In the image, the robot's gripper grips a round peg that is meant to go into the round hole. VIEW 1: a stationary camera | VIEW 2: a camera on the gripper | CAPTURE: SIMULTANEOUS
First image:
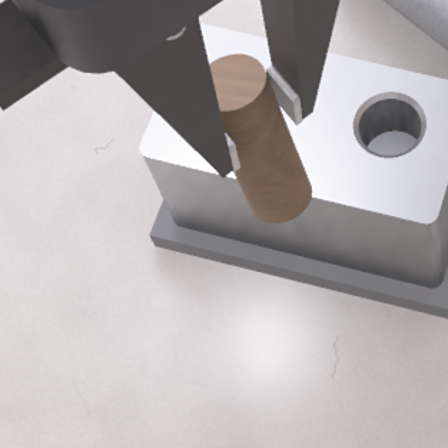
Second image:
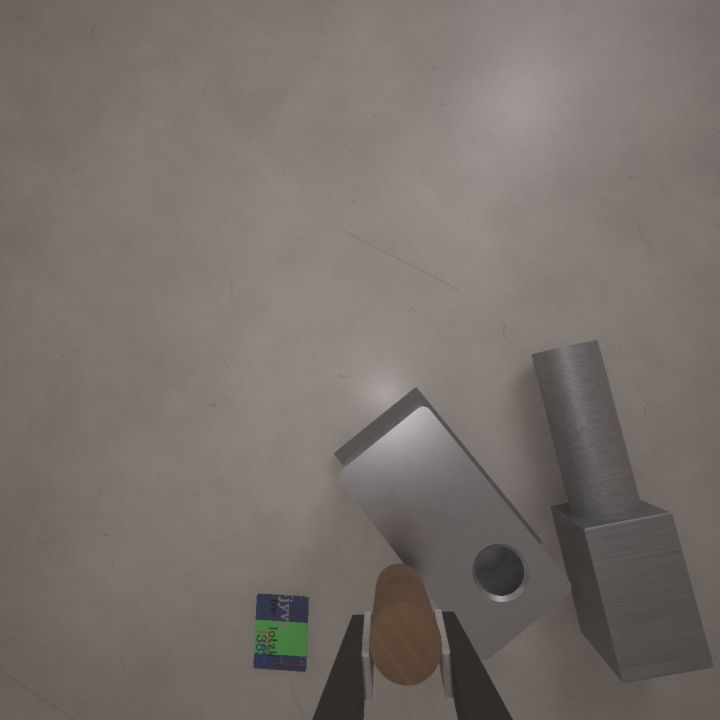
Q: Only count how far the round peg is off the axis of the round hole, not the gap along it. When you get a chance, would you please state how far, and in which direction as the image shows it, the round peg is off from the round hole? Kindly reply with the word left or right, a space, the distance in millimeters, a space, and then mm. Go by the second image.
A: left 32.6 mm
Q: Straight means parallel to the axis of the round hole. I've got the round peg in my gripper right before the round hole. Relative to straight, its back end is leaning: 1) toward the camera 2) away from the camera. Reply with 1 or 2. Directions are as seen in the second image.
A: 1
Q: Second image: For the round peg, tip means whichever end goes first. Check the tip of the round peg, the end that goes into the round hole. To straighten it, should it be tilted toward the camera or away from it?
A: Toward the camera
